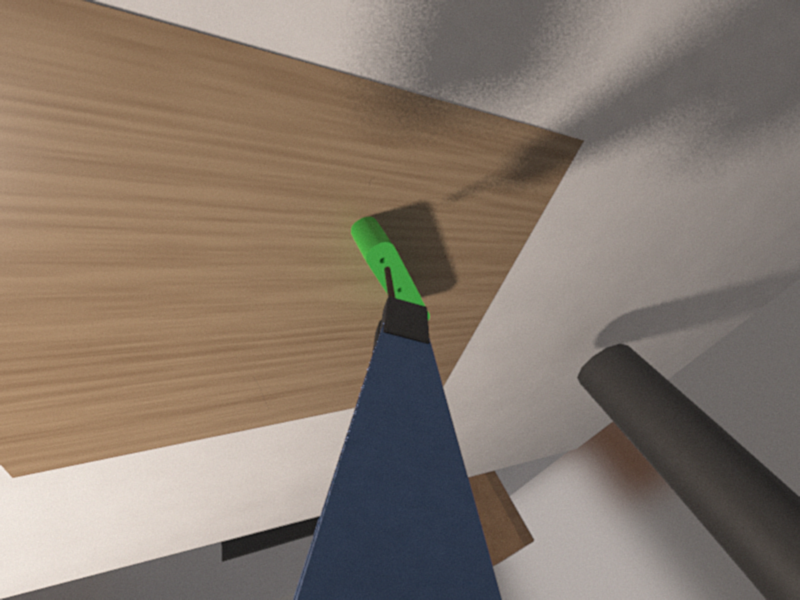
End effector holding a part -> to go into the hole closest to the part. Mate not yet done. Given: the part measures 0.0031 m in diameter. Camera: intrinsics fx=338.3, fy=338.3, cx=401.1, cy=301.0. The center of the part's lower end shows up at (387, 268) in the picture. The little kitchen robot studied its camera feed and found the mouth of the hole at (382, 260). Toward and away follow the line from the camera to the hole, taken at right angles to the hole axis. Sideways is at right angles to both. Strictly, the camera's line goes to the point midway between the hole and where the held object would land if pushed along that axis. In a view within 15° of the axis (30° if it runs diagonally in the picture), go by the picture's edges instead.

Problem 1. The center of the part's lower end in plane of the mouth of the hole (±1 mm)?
no

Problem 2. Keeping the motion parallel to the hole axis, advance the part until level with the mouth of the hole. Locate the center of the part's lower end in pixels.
(376, 250)

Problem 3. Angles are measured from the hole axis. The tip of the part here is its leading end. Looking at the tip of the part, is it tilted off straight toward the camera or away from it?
Away

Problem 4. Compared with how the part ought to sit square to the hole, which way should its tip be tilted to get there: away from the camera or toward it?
Toward it

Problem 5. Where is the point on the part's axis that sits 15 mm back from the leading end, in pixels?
(390, 286)

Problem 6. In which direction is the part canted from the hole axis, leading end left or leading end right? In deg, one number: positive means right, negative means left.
11

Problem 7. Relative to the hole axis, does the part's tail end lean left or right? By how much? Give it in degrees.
11° left

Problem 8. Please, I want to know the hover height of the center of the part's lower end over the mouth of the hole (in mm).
15

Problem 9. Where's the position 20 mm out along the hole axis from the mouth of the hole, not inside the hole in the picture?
(398, 285)

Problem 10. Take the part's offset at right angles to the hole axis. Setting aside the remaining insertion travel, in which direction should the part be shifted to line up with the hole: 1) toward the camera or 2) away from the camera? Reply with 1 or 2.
2

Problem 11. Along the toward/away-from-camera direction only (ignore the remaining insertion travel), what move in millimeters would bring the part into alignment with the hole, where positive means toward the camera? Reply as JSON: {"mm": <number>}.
{"mm": -8}

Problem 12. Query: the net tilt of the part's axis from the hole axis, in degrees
18
